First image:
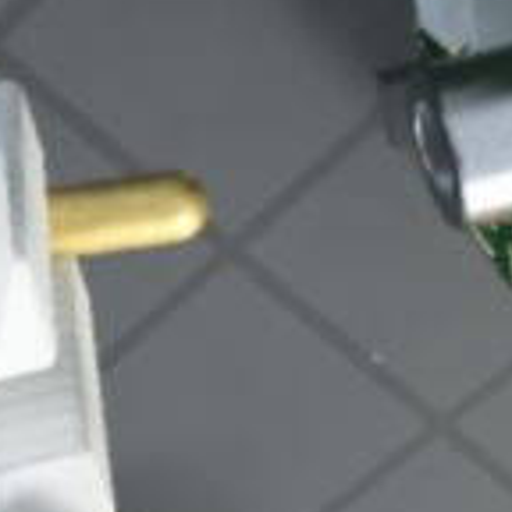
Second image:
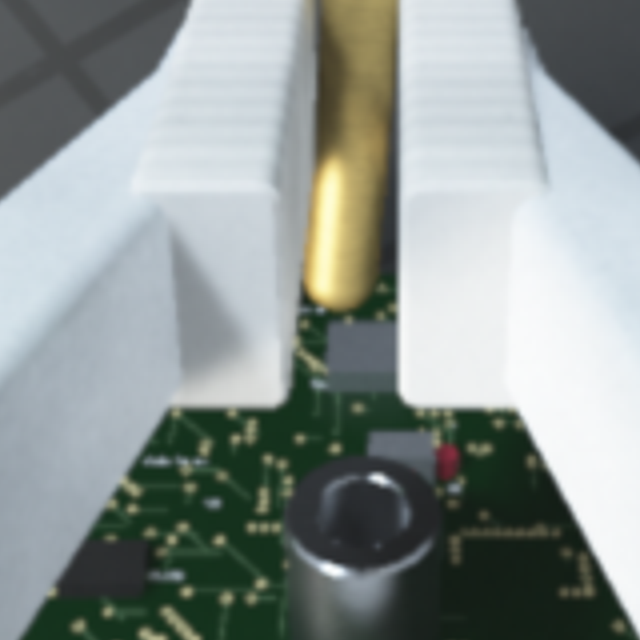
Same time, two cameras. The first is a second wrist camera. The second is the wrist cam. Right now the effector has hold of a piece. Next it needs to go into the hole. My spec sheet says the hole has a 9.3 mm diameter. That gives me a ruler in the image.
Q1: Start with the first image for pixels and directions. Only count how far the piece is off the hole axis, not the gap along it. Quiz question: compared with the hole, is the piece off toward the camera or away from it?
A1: Away from it
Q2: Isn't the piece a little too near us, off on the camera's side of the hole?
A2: No
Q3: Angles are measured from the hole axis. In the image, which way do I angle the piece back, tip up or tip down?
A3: Tip up
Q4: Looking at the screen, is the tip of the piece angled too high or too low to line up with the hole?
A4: Too low
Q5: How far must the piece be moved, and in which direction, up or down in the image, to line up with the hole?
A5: 1 mm down
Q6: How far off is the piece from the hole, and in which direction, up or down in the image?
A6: 1 mm up
